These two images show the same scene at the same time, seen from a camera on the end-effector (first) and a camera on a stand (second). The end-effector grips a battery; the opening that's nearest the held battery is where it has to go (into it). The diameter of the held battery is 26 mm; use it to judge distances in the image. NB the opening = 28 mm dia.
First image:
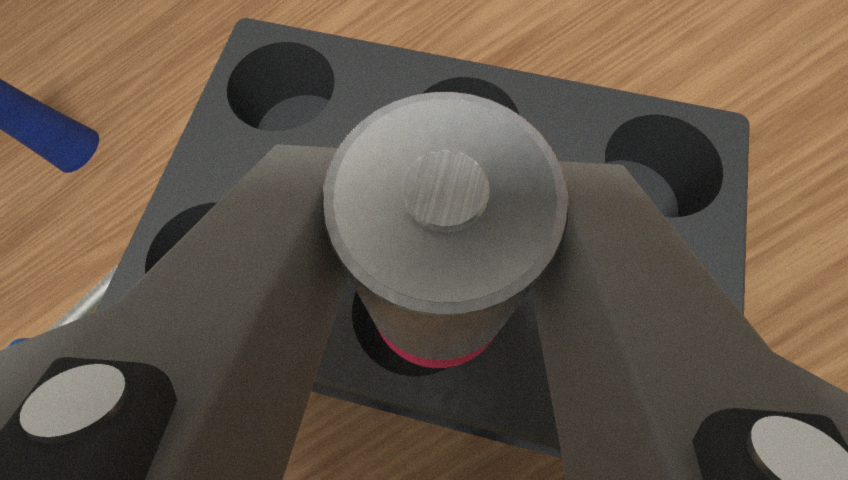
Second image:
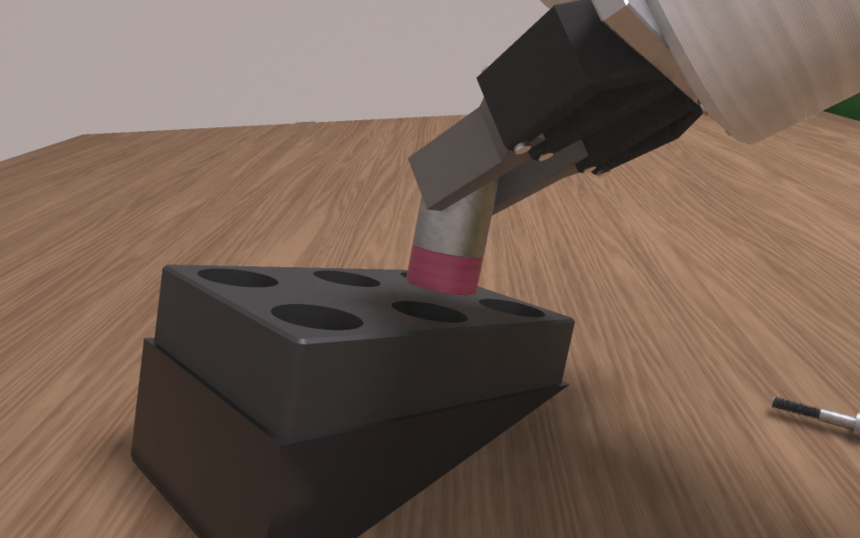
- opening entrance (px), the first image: [416, 310]
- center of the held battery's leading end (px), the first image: [437, 301]
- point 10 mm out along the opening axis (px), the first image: [414, 299]
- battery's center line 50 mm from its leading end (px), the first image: [445, 192]
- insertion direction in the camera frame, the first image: [0.01, 0.35, 0.94]
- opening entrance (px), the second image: [429, 311]
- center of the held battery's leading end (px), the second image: [441, 286]
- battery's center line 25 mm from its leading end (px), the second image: [454, 218]
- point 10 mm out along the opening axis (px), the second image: [434, 284]
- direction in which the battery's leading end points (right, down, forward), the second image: [-0.18, 0.97, 0.15]
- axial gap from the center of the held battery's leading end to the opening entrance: 0.009 m
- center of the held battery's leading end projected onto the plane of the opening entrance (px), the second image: [436, 310]
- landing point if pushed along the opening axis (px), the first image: [437, 311]
